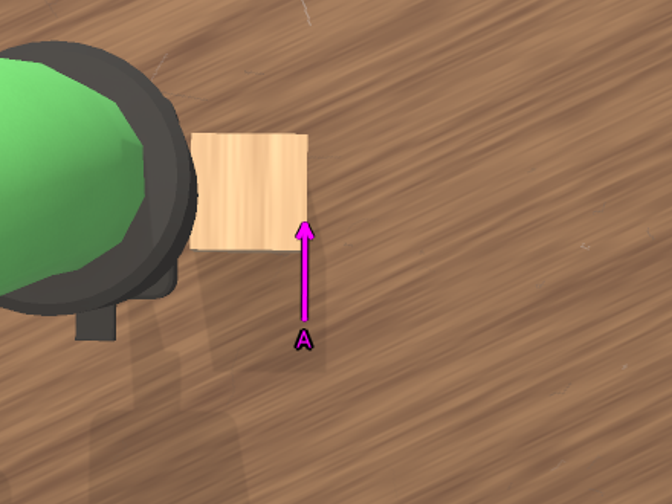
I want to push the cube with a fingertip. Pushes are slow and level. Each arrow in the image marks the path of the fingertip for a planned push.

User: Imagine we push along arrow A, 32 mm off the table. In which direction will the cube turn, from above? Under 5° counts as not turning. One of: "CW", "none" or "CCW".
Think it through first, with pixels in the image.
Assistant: The push goes from (304, 319) to (305, 224).
In the image, it goes mostly up.
The center of mass is at (248, 195).
The push's line passes right of the center of mass.
Pushing up, right of the center of mass, turns it counterclockwise.
Answer: CCW
